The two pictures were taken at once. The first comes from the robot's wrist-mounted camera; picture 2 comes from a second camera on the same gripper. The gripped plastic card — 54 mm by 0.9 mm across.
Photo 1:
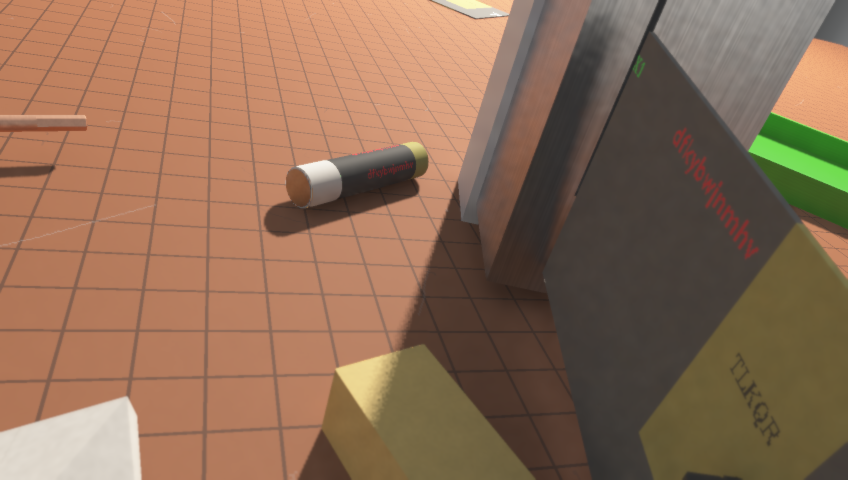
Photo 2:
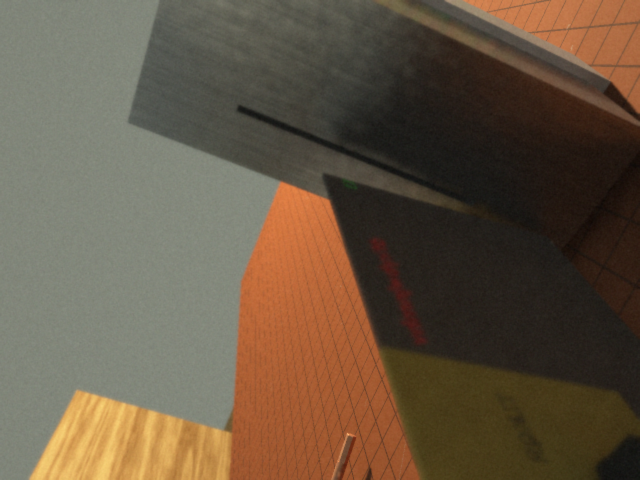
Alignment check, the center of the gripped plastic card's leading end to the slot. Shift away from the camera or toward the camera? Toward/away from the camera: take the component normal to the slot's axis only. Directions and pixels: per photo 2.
Toward

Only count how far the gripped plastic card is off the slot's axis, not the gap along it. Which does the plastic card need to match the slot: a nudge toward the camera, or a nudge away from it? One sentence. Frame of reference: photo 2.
It needs a nudge toward the camera.

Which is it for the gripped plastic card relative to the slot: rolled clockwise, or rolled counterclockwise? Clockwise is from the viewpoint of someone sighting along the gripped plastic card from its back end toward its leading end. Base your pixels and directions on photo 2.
Counterclockwise
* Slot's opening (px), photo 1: [633, 66]
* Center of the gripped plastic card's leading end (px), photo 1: [590, 169]
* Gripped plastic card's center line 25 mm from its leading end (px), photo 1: [625, 256]
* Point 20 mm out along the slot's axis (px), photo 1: [670, 104]
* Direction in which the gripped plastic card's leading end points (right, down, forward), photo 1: [-0.02, -0.65, 0.76]
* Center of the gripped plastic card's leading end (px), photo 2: [441, 208]
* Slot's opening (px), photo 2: [361, 158]
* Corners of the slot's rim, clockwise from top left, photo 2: [242, 106], [472, 199], [469, 205], [240, 112]
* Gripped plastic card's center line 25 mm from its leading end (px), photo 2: [486, 277]
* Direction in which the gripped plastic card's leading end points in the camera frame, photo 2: [-0.14, -0.53, 0.84]
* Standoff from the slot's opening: 4.9 mm
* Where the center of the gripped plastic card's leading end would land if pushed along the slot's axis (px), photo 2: [437, 197]
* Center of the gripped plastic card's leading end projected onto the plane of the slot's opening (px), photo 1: [584, 158]
